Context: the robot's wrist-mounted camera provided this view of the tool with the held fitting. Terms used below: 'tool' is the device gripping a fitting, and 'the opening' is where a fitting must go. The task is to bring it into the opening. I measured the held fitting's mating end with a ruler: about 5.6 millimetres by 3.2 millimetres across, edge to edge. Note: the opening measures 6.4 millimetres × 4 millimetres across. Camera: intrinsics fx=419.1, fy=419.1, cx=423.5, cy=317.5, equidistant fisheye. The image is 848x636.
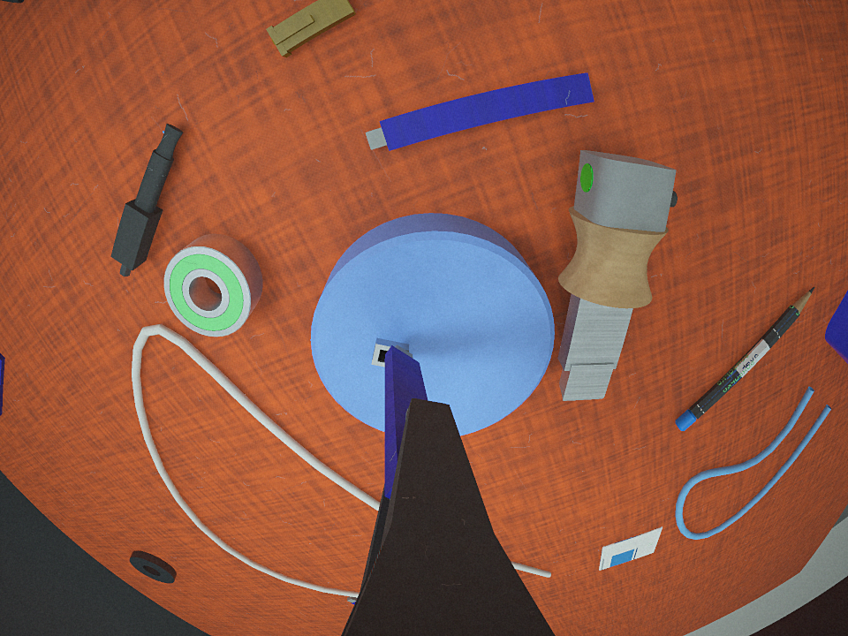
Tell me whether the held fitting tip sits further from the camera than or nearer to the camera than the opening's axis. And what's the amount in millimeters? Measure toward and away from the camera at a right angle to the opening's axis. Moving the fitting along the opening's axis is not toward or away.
nearer, 2.3 mm

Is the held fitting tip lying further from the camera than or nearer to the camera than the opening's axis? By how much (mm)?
nearer, 2.3 mm
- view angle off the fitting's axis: 18°

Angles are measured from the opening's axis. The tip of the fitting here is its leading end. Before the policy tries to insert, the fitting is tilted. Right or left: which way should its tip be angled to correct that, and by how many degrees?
Right, 2 degrees

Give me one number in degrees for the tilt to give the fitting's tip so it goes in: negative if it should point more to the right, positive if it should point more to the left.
-2°

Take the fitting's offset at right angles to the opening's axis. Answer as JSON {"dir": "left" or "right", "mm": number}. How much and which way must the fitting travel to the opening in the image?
{"dir": "left", "mm": 3.4}

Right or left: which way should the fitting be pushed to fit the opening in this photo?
It should be pushed to the left.
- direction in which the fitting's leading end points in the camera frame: [-0.09, -0.22, 0.97]
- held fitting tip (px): (401, 353)
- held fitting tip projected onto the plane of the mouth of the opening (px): (401, 351)

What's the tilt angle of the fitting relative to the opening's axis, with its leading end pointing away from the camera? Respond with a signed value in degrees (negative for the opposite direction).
+16

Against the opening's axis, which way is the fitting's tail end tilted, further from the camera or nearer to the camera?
nearer

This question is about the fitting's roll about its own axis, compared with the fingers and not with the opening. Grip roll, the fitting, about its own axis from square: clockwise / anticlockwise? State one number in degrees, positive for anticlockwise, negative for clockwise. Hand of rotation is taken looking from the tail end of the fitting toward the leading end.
-21

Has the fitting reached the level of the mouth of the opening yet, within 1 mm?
yes

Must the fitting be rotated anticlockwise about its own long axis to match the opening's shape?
yes

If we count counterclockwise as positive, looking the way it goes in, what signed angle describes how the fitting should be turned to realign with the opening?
21°
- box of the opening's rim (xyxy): [378, 350, 401, 364]
